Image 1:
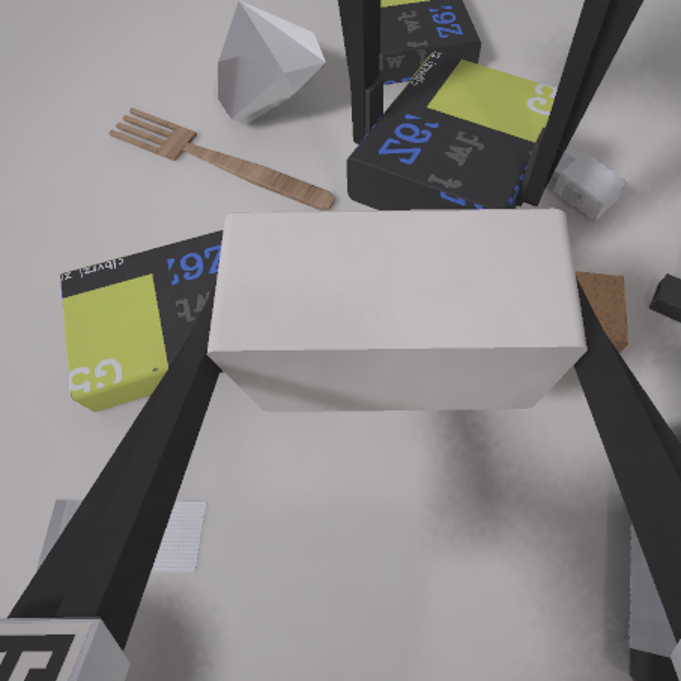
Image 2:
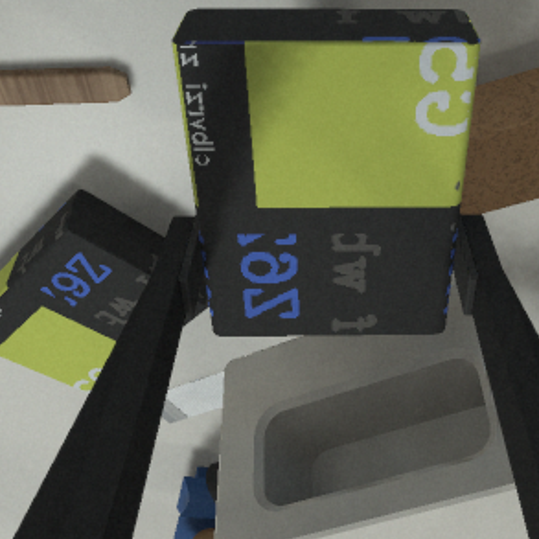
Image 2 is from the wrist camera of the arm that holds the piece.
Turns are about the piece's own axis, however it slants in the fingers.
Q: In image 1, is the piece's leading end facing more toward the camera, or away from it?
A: toward
